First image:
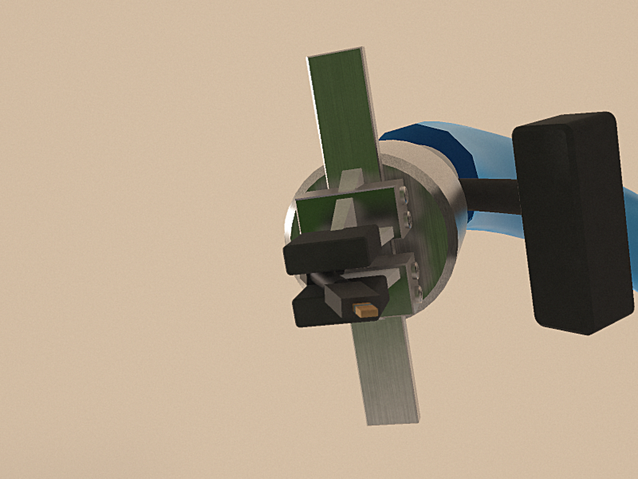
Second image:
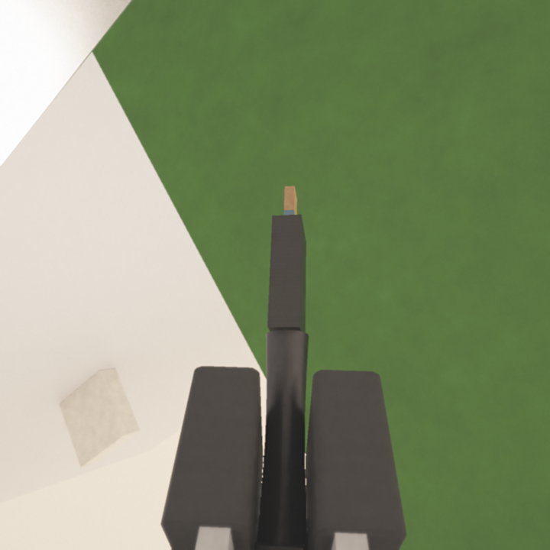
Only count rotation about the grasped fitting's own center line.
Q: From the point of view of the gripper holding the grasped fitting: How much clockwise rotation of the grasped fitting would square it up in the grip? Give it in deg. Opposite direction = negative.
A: 7
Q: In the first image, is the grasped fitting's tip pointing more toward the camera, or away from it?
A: toward
